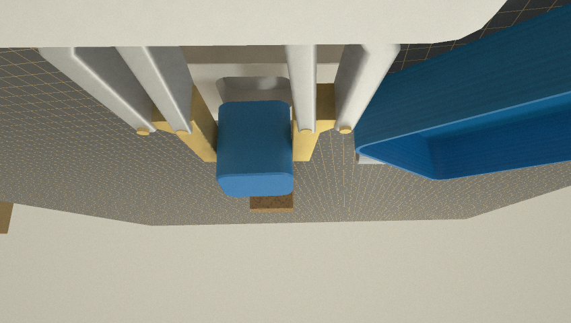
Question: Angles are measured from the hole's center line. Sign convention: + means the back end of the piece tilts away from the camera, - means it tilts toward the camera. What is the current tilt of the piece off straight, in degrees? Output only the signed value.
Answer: -6
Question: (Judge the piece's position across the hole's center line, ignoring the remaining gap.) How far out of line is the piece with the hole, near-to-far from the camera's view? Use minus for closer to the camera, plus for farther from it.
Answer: +7 mm
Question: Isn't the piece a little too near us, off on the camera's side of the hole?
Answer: No
